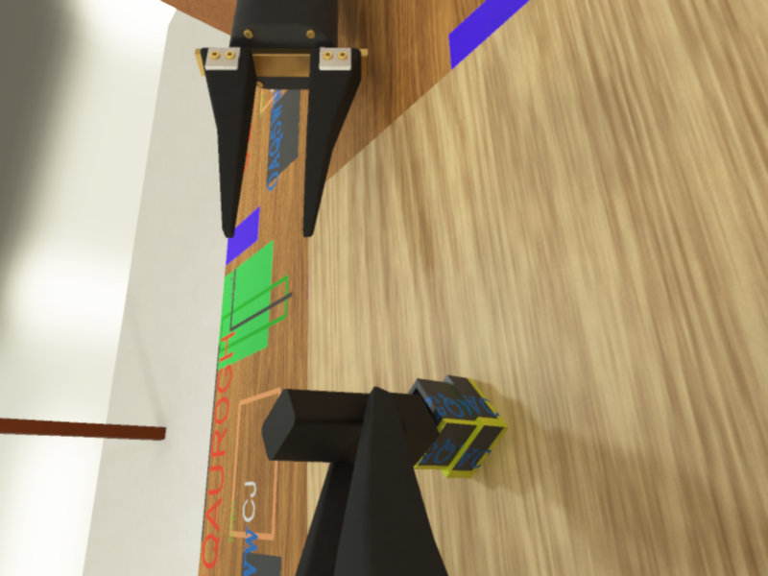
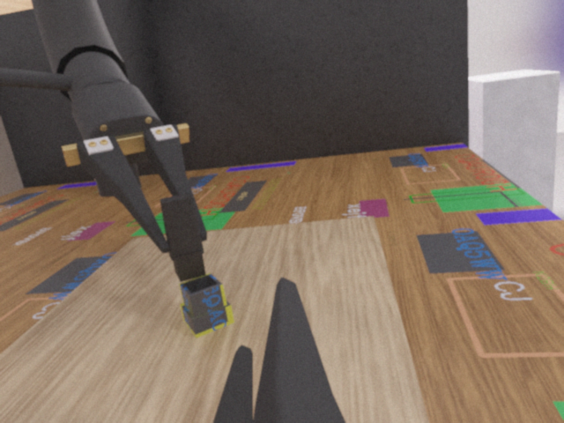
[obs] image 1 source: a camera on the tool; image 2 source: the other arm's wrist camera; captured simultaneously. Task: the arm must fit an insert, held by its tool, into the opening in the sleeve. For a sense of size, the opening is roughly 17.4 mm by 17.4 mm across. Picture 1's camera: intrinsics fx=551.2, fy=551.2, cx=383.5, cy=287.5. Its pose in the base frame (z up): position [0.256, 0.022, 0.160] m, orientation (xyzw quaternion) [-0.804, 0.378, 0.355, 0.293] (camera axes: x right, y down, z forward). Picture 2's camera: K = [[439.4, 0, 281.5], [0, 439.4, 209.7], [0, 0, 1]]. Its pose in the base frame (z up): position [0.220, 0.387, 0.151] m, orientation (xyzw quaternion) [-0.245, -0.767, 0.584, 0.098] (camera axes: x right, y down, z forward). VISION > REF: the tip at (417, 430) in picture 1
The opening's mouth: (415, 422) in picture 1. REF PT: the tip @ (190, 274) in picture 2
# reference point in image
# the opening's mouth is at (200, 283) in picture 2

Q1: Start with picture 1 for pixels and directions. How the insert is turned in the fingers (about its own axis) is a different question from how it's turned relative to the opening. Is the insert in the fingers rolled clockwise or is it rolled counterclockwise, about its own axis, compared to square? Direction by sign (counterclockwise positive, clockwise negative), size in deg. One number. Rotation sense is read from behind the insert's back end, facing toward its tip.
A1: -6
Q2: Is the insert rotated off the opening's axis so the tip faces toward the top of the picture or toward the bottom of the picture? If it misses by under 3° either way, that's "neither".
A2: neither
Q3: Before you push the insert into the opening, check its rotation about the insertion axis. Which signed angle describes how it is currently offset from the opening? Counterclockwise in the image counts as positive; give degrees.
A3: -6°
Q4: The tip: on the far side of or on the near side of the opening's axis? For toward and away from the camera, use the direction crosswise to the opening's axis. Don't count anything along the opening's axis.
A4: Near side
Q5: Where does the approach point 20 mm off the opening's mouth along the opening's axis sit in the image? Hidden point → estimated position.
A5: (368, 418)
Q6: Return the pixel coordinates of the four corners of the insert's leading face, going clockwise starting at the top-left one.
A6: (420, 396), (440, 434), (415, 465), (397, 427)
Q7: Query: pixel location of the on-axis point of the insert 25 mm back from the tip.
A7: (355, 427)
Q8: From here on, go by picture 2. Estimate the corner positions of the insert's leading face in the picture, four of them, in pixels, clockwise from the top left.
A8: (176, 273), (199, 267), (205, 275), (180, 282)
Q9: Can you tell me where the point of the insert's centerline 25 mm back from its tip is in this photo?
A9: (183, 237)
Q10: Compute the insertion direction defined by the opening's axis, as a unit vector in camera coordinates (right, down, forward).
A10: [0.14, 0.94, 0.30]
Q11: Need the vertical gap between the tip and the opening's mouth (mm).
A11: 5.0
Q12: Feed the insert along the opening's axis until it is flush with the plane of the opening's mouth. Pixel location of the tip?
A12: (192, 281)
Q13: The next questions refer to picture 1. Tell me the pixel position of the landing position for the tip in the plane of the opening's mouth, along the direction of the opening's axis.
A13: (429, 431)
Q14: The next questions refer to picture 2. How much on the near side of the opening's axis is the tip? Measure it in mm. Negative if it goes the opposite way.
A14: -6.3
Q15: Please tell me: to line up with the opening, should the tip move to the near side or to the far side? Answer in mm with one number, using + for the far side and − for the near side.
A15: -6.3
